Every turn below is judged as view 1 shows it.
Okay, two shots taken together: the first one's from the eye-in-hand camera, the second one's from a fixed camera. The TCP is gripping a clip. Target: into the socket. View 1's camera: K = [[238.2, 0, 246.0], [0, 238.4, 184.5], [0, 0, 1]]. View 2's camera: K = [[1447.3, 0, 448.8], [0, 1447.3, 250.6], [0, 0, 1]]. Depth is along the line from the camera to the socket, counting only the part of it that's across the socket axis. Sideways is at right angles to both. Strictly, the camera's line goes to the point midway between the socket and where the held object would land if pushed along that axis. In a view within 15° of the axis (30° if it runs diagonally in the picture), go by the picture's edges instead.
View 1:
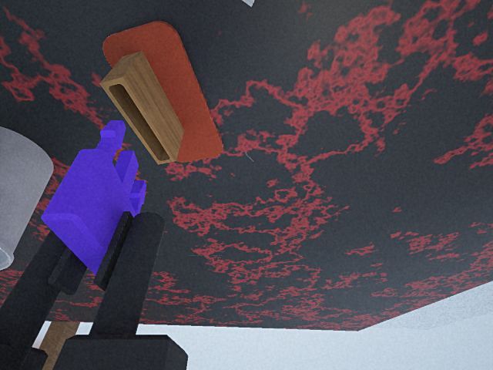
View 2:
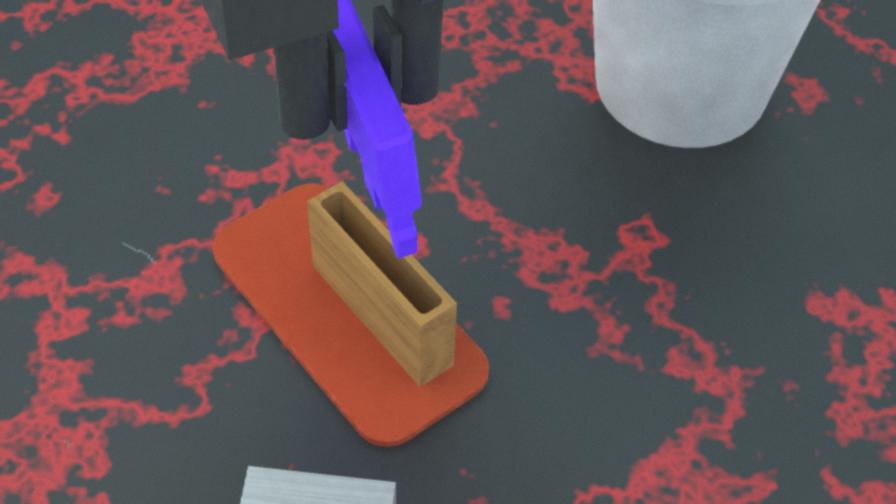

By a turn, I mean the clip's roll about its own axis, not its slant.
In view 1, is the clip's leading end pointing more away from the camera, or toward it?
Away
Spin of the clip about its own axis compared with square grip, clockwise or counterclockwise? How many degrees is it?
3° clockwise
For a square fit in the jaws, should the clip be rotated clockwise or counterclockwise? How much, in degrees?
3° counterclockwise
